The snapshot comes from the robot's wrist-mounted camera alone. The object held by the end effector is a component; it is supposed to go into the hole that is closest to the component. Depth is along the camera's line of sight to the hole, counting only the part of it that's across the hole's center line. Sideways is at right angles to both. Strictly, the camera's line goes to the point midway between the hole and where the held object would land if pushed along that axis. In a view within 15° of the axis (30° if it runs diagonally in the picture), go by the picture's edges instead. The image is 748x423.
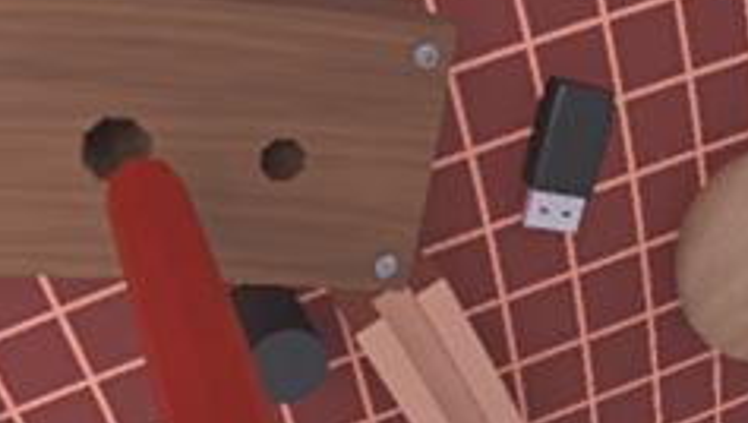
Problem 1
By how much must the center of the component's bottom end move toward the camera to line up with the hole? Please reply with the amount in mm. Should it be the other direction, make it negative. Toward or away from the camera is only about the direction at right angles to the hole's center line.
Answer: -3
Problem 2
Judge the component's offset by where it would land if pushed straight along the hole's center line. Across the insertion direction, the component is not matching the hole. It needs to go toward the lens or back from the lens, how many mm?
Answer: Back from the lens, 3 mm.
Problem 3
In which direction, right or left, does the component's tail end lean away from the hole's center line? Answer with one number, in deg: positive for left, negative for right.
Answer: 2
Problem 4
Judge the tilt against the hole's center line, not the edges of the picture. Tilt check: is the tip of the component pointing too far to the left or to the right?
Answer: right
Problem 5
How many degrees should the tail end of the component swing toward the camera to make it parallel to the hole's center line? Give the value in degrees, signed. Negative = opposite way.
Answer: 4
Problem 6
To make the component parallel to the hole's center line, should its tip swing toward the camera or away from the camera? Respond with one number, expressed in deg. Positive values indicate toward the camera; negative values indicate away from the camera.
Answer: -4
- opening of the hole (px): [116, 151]
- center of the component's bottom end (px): [144, 193]
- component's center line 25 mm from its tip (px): [173, 282]
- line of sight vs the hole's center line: 21°
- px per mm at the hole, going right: 5.9
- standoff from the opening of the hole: 29 mm
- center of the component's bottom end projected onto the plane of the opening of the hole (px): [117, 130]
